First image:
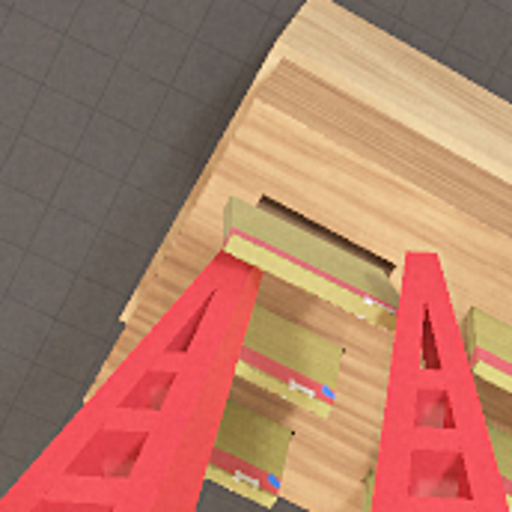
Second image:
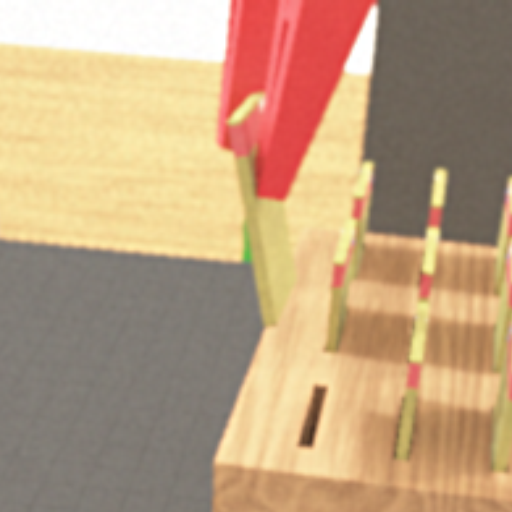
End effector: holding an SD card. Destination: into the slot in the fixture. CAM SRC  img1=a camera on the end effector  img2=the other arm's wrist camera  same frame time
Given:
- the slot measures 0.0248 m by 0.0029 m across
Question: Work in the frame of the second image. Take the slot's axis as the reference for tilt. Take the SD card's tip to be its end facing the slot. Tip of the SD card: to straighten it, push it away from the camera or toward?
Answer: Away
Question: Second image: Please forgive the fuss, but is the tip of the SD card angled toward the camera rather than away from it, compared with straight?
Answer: Yes
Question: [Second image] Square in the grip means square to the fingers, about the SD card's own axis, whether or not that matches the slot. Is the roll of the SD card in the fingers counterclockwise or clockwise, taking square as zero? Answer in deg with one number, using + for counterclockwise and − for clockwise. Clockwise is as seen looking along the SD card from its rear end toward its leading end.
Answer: -24.5
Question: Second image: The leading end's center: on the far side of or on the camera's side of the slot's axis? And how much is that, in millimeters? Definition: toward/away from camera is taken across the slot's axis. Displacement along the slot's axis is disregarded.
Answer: camera's side, 4.1 mm
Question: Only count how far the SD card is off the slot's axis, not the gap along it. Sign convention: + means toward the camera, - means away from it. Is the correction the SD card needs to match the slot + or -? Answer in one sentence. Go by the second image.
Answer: The correction is -.
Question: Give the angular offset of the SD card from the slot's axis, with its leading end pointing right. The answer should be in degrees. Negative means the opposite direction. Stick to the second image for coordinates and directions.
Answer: +13.3
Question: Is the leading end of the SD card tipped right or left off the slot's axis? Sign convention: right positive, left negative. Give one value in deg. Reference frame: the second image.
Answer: +13.3
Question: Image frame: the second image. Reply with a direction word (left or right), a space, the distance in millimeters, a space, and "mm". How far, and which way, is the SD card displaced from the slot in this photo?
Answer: left 7.2 mm
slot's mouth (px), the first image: x=326, y=237
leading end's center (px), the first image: x=304, y=239
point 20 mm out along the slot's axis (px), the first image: x=314, y=285
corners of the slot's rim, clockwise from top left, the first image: x=262, y=193, x=397, y=265, x=388, y=279, x=254, y=208
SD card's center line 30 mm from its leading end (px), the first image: x=323, y=286
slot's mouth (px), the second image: x=313, y=415
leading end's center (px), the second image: x=281, y=302
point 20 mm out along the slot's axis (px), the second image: x=322, y=314
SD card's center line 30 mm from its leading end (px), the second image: x=250, y=117
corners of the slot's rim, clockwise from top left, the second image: x=314, y=384, x=328, y=385, x=312, y=448, x=296, y=446
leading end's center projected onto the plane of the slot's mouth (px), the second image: x=273, y=423
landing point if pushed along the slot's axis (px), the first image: x=320, y=188
